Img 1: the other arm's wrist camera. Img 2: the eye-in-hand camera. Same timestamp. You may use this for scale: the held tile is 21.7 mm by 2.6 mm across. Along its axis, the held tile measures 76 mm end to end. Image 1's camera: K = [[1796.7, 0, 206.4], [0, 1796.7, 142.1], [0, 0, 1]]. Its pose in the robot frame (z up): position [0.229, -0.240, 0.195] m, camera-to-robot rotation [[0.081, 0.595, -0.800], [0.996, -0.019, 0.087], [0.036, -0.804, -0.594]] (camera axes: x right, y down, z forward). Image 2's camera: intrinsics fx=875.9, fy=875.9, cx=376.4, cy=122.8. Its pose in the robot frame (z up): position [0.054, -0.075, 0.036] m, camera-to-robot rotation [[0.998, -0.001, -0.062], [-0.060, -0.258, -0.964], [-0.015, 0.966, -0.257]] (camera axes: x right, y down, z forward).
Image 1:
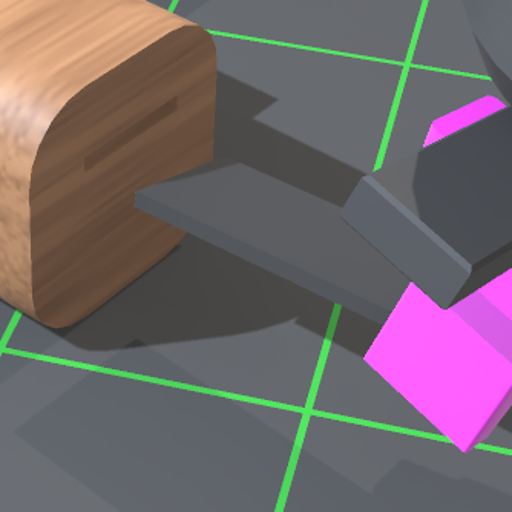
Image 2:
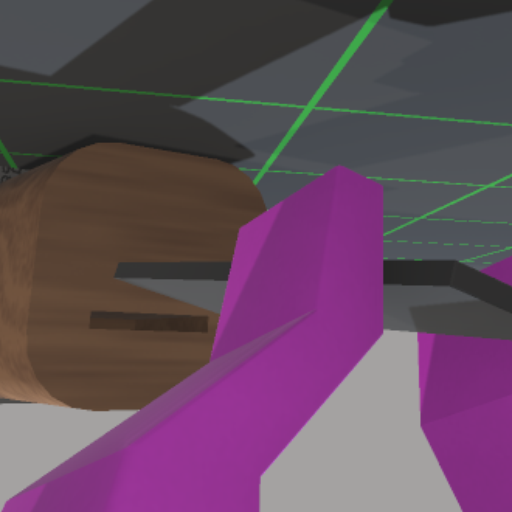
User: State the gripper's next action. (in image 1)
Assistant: Tilt the held tile's back end 2 degrees toward the bottom of the picture and 3 degrees further from the camera, pivoting on its tip. Turn it 14 degrees anticlockwise, as seen from its back end. Shift the held tile 3.0 mm toward the top of the picture and 4.0 mm nearer to the camera. Then guide it straight in.
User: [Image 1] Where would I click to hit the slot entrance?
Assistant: (131, 133)
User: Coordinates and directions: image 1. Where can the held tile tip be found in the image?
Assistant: (179, 180)
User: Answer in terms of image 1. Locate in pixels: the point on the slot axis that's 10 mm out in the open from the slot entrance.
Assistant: (182, 159)
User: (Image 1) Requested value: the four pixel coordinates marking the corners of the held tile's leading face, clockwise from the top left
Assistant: (135, 190), (223, 155), (221, 170), (133, 206)
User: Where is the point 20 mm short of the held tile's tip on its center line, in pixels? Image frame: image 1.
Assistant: (284, 228)
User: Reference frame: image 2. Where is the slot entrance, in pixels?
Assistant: (151, 322)
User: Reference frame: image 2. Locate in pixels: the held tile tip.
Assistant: (174, 290)
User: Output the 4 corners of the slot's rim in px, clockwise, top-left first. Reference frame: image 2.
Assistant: (90, 310), (208, 316), (207, 332), (89, 328)
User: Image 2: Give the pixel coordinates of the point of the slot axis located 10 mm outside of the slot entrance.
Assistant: (178, 320)
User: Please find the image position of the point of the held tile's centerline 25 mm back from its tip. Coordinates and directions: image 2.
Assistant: (254, 293)
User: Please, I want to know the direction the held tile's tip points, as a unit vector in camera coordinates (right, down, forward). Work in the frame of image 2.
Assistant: [-0.64, 0.12, 0.76]
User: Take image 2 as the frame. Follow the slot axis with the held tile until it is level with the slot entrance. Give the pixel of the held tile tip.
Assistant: (149, 292)
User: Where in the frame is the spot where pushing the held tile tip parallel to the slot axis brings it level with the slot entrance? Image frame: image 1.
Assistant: (134, 156)
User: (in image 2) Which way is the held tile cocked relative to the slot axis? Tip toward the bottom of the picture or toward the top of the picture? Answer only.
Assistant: up
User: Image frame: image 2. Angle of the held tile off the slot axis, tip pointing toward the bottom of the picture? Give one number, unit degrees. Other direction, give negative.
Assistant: -4
